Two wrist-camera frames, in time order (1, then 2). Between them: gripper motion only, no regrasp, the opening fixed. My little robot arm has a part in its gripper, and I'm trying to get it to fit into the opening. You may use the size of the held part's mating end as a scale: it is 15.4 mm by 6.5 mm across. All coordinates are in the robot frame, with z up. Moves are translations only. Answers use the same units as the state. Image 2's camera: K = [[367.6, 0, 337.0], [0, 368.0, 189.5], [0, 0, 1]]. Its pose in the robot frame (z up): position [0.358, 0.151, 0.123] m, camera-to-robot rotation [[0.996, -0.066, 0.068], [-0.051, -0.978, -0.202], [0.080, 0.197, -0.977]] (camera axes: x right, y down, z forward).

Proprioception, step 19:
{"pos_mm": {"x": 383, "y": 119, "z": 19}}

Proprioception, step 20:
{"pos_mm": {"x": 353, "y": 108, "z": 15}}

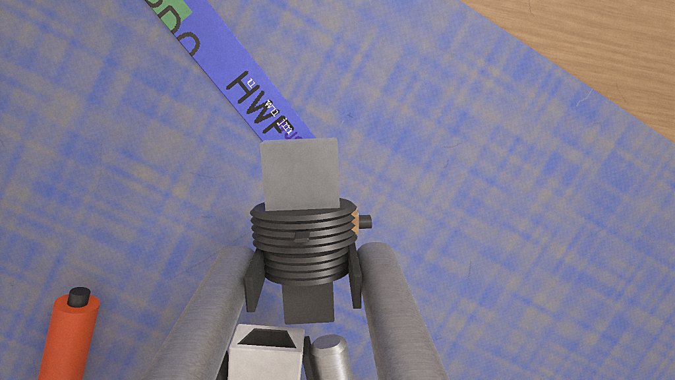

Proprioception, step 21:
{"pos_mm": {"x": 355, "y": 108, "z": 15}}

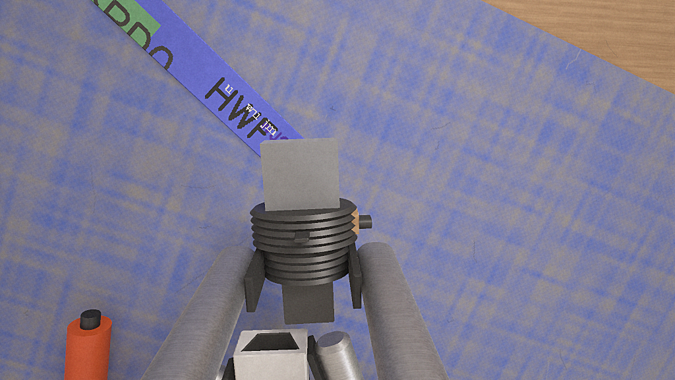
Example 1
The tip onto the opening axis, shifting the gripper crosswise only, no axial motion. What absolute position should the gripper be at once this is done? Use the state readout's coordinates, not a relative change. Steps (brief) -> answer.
Now at {"x": 355, "y": 108, "z": 15}
Move by {"x": -12, "y": 0, "z": 0}
x: 355 - 12 = 343
y: 108 + 0 = 108
z: 15 + 0 = 15
Answer: {"x": 343, "y": 108, "z": 15}

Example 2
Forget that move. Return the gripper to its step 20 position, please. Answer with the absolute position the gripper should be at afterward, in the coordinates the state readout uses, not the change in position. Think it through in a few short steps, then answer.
Now at {"x": 355, "y": 108, "z": 15}
Move by {"x": -2, "y": 0, "z": 0}
x: 355 - 2 = 353
y: 108 + 0 = 108
z: 15 + 0 = 15
Answer: {"x": 353, "y": 108, "z": 15}

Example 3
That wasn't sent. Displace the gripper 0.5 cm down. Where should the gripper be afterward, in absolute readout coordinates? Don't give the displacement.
{"x": 355, "y": 108, "z": 10}
